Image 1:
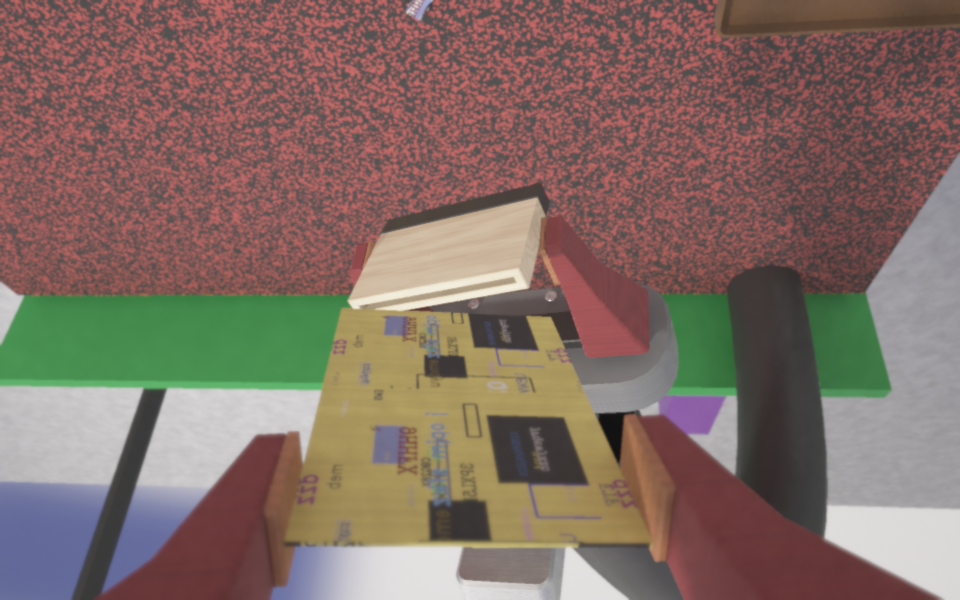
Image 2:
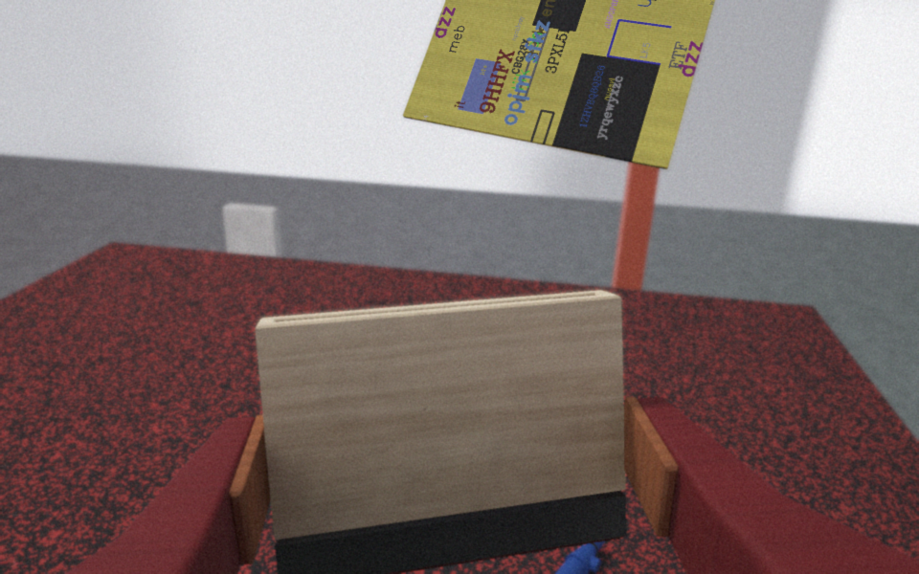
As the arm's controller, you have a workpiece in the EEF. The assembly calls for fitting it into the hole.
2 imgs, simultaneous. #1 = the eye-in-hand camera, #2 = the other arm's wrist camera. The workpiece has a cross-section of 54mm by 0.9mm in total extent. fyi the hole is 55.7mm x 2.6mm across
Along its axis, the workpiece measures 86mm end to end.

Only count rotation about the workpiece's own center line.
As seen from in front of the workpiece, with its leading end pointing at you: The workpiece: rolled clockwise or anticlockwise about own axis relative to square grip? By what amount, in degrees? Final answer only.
Anticlockwise, 5°
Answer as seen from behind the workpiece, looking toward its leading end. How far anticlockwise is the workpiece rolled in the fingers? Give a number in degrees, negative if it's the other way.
-5
